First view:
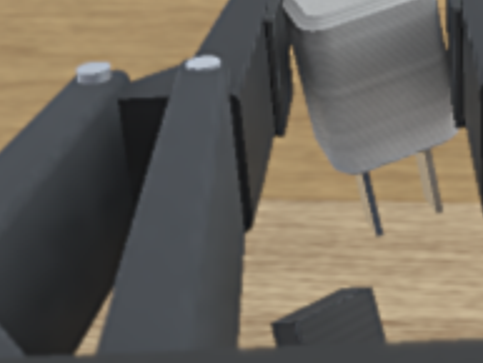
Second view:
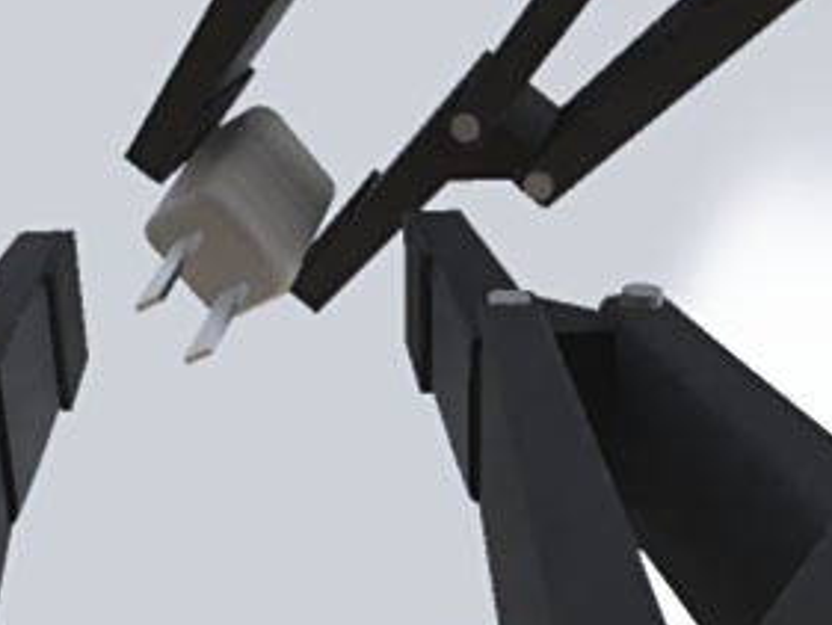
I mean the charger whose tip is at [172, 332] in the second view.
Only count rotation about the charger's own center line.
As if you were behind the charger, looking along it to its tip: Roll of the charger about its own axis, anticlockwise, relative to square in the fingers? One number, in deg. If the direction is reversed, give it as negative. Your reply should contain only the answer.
20

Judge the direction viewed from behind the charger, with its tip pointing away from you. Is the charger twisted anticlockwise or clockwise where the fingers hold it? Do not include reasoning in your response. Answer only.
anticlockwise

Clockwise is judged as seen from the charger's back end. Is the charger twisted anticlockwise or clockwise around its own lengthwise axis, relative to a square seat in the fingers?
anticlockwise

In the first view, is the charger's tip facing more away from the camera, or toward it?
away

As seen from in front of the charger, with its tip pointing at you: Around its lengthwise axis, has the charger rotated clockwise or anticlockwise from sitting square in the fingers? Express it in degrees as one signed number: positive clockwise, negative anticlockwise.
20
